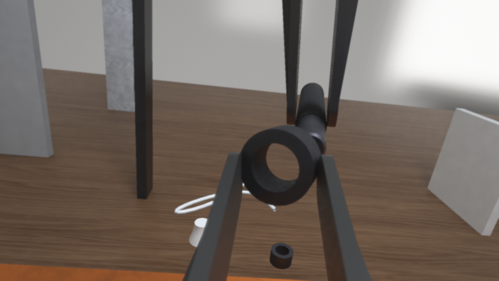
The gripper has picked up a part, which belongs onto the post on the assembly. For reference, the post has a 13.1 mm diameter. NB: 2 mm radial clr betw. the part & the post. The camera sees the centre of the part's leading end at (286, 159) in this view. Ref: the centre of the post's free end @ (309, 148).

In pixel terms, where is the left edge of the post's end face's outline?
(295, 146)
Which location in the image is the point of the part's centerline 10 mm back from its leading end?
(279, 164)
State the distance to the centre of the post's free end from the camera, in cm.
12.5 cm
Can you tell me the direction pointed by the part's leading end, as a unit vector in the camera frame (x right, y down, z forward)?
[0.36, -0.14, 0.92]
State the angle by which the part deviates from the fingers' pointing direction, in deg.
26
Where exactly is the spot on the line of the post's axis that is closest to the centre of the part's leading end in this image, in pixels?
(309, 154)
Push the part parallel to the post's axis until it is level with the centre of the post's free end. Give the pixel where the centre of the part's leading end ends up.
(288, 153)
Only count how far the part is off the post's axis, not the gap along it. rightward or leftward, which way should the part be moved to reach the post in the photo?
rightward
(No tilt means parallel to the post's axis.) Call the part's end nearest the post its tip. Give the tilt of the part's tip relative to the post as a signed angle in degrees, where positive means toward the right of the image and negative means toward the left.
+11°
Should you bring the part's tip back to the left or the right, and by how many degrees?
The left, 11°
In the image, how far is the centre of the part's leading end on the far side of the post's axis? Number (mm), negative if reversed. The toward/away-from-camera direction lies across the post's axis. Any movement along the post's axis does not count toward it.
3.3
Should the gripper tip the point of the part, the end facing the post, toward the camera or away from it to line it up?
Toward the camera
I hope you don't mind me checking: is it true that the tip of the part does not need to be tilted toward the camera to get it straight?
No
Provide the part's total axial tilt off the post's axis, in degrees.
17
